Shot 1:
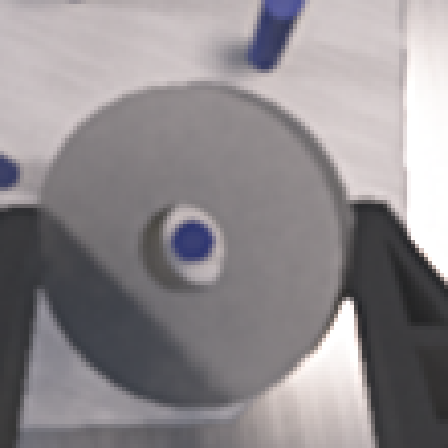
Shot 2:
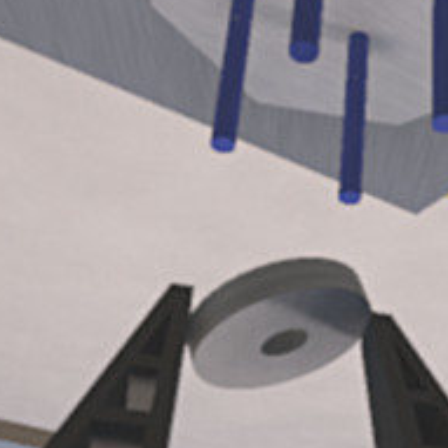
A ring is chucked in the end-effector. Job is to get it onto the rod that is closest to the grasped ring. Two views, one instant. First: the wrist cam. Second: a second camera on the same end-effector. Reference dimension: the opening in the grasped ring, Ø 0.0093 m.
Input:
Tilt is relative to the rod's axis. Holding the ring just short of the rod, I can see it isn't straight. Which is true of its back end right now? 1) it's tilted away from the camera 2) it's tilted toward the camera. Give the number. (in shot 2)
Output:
2
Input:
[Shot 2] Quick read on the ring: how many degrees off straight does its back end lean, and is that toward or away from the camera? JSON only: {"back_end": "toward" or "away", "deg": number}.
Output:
{"back_end": "toward", "deg": 7.2}
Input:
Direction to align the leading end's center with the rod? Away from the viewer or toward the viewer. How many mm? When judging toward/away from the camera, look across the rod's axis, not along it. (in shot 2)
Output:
Away, 1 mm
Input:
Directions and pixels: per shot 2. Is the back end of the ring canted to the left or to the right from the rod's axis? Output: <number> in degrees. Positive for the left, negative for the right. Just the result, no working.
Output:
-21.9
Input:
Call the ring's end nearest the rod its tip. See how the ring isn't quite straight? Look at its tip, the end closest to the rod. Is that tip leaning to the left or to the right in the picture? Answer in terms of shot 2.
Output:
Left
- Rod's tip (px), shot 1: (193, 240)
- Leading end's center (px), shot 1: (202, 240)
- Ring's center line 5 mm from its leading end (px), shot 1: (186, 247)
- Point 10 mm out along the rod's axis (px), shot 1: (193, 240)
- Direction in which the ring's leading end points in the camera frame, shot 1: [0.35, -0.15, 0.93]
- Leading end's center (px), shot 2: (274, 312)
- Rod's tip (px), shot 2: (303, 52)
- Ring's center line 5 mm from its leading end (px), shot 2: (282, 335)
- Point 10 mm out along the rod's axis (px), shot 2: (300, 88)
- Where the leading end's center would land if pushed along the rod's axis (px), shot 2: (299, 49)
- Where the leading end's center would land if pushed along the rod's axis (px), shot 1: (199, 245)
